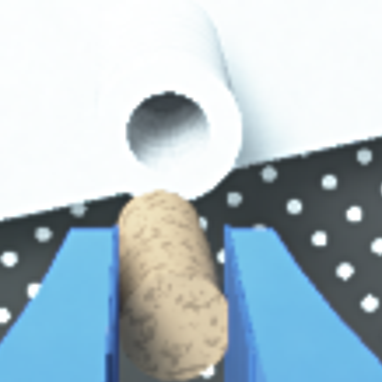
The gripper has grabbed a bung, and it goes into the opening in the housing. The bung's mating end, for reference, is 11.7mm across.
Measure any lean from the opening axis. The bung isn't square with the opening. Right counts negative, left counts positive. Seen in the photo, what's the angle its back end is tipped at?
-2.2°
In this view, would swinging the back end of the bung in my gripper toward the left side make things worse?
No
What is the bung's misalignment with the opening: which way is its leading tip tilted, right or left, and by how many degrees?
Left, 2.2 degrees
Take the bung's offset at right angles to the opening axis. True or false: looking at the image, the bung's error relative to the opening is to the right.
False
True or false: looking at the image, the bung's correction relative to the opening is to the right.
True
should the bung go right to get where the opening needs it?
yes
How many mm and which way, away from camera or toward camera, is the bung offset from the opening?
1.4 mm away from the camera.
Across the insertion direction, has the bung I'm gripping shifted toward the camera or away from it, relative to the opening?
It has shifted away from the camera.
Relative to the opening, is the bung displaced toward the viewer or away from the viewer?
Away from the viewer
